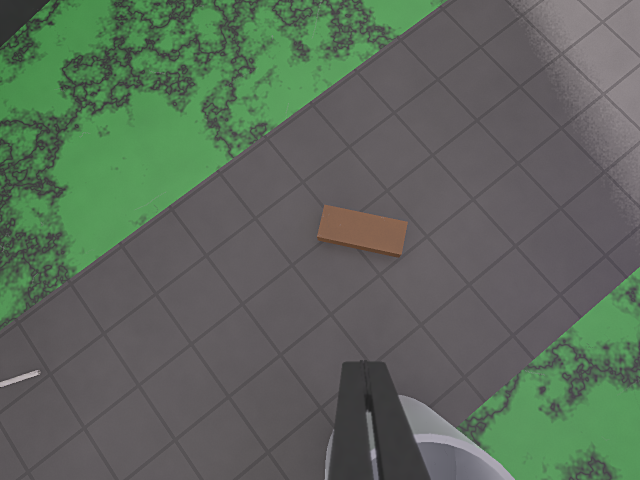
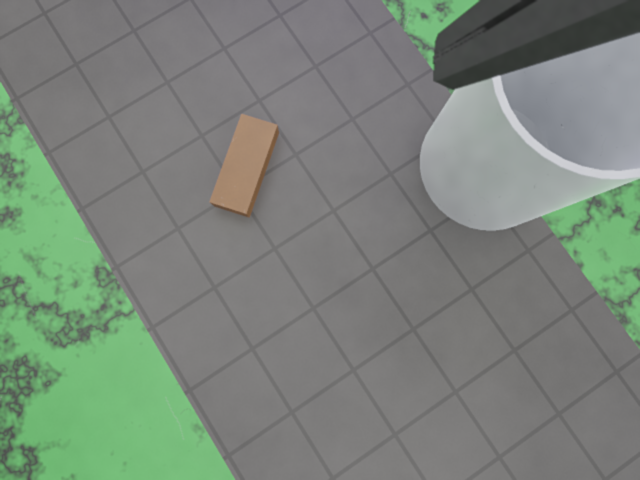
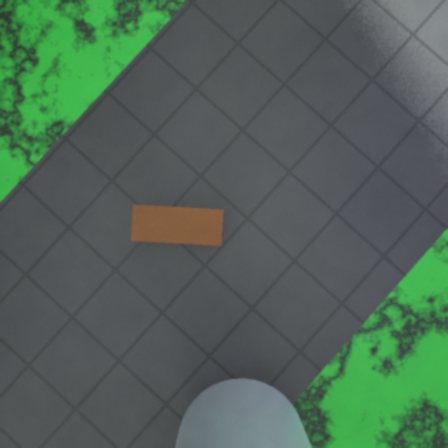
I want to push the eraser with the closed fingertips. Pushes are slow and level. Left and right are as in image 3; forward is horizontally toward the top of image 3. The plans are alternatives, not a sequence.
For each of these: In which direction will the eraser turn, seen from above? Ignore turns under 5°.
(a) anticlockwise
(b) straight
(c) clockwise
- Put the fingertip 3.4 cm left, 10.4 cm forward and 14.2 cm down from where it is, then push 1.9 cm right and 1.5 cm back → a
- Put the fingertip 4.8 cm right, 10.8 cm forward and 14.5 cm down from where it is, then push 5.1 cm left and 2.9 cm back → c
